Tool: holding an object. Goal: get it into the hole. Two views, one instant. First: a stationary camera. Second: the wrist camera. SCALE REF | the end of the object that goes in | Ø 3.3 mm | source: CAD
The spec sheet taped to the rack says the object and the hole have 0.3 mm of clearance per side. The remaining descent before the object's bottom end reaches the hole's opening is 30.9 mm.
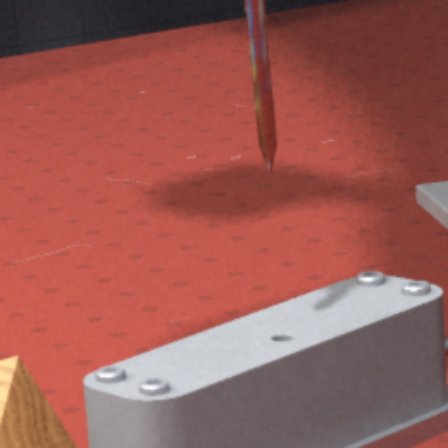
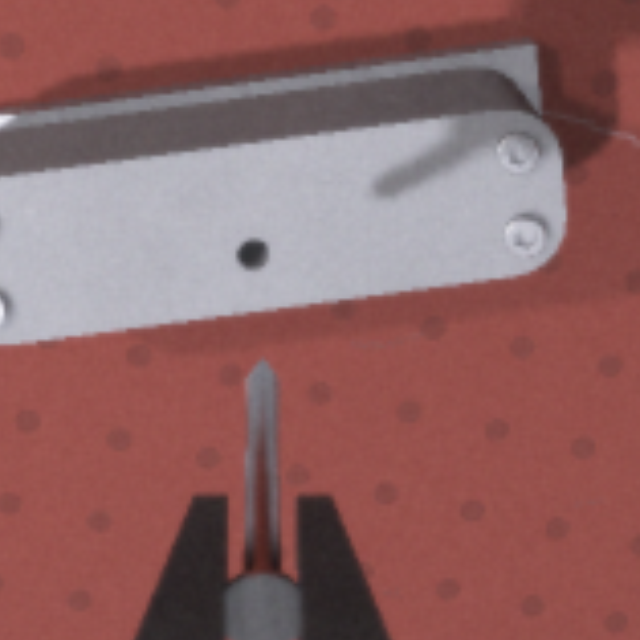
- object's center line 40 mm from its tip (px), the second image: (262, 567)
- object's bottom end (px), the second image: (262, 360)
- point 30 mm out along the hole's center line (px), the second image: (267, 354)
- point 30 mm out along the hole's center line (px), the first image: (272, 175)
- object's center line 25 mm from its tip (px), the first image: (257, 34)

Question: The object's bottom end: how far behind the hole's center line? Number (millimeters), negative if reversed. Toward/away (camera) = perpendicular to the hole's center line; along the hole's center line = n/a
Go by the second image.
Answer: +0.3
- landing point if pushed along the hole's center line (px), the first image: (281, 338)

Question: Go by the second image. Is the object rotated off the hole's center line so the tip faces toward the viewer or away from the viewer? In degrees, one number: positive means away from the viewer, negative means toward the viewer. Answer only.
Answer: -1
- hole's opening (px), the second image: (254, 255)
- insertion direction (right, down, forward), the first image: [0.11, 0.96, 0.24]
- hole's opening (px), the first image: (282, 337)
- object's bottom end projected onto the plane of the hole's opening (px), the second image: (249, 257)
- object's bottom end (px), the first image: (270, 171)

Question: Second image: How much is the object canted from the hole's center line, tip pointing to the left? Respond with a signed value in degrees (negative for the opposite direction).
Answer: -3

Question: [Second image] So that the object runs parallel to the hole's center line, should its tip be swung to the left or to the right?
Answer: left
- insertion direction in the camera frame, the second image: [-0.05, -0.28, 0.96]
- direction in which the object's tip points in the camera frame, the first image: [0.15, 0.95, 0.29]
